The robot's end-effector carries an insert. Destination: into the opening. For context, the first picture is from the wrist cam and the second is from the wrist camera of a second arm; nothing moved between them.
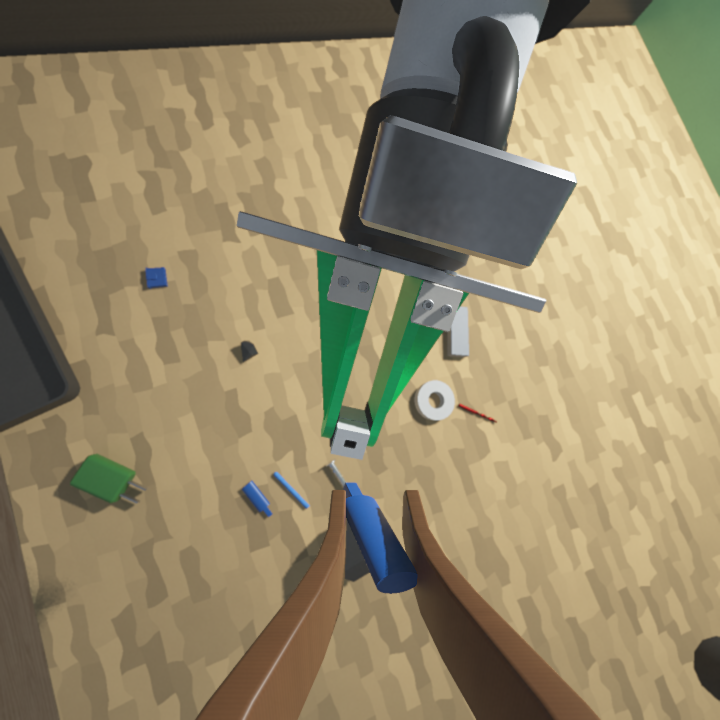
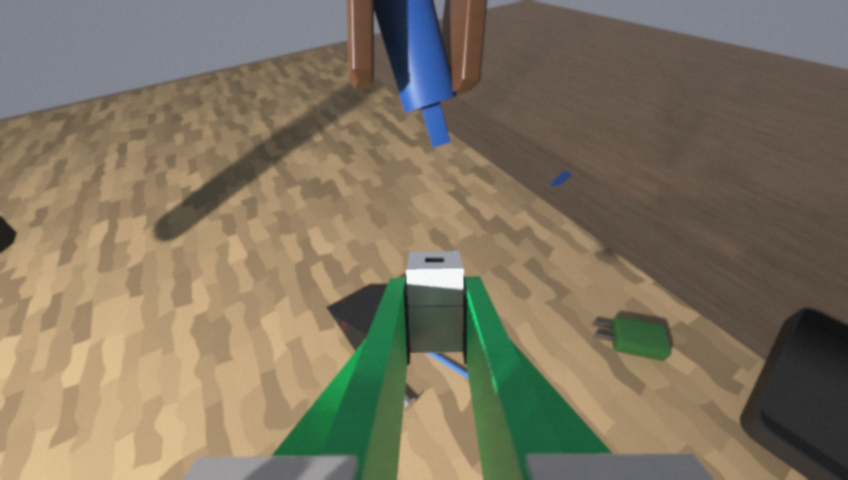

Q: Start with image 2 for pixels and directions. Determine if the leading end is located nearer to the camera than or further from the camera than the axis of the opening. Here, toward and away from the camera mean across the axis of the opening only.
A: nearer

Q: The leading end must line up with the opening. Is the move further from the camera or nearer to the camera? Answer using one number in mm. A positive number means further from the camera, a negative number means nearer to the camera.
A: 1

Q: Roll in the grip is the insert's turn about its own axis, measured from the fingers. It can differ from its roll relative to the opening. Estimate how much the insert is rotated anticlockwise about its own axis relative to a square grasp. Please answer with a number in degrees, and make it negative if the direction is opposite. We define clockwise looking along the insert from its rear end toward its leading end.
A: -17

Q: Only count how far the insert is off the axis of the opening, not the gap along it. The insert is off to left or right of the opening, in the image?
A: Right

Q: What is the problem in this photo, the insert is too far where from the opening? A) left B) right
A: B

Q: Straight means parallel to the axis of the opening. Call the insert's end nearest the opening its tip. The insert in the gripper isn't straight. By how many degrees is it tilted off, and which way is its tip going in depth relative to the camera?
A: 3°, tip away from the camera

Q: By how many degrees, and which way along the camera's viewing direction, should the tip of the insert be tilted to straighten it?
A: 3° toward the camera

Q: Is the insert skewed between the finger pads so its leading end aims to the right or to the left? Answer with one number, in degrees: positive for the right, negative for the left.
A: 19

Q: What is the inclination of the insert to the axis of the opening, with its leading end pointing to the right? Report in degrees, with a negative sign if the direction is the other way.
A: 15
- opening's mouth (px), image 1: [350, 444]
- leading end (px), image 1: [349, 485]
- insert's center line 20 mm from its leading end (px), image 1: [370, 525]
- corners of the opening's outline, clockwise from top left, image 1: [345, 439], [356, 442], [354, 448], [343, 446]
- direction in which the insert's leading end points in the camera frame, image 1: [-0.33, -0.30, 0.89]
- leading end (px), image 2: [441, 144]
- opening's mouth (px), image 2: [434, 259]
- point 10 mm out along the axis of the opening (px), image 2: [433, 226]
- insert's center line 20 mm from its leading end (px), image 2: [418, 59]
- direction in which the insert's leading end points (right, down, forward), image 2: [0.29, 0.90, 0.34]
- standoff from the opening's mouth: 32 mm
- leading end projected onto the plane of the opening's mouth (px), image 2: [442, 261]
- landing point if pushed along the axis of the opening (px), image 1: [345, 441]

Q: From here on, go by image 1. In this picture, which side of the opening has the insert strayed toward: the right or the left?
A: It has strayed toward the left.

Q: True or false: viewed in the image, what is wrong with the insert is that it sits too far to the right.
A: False
